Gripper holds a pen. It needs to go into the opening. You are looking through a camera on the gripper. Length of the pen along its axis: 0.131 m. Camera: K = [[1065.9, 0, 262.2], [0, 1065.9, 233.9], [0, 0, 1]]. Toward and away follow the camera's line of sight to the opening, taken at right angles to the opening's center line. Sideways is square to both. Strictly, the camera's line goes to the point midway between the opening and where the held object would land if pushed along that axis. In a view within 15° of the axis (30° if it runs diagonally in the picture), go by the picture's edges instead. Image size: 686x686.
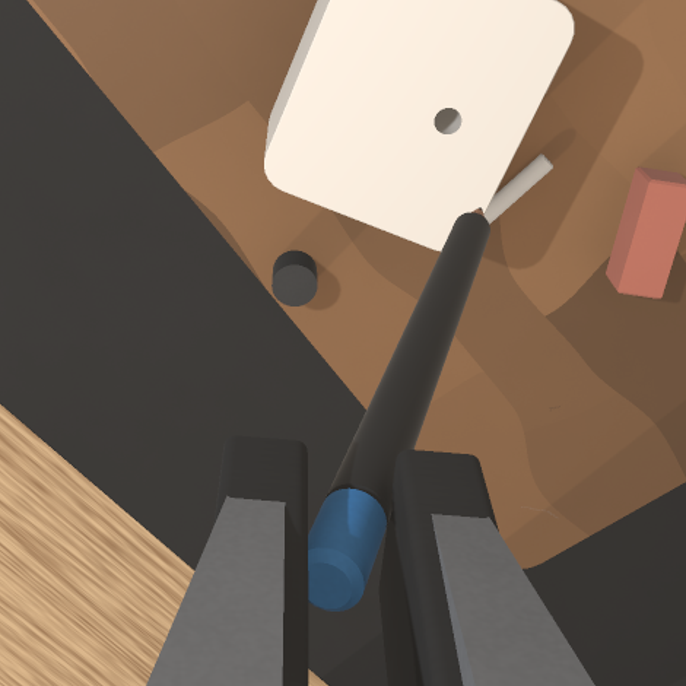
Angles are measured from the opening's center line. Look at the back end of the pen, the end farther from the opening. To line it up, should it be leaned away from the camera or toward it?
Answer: Away
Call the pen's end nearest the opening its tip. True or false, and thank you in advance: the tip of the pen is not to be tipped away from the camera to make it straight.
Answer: True
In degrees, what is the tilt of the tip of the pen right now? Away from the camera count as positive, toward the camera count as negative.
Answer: +9.6°
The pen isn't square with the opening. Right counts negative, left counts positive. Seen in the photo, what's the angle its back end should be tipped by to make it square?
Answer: -12.3°
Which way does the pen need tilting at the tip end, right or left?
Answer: Left
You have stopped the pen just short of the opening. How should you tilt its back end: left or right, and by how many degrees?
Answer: Right, 12.3°
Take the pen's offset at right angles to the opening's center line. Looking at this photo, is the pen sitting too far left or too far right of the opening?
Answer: It's sitting too far left.
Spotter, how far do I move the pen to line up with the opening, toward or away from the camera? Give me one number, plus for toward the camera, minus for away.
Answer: -4.3 mm
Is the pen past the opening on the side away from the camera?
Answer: No
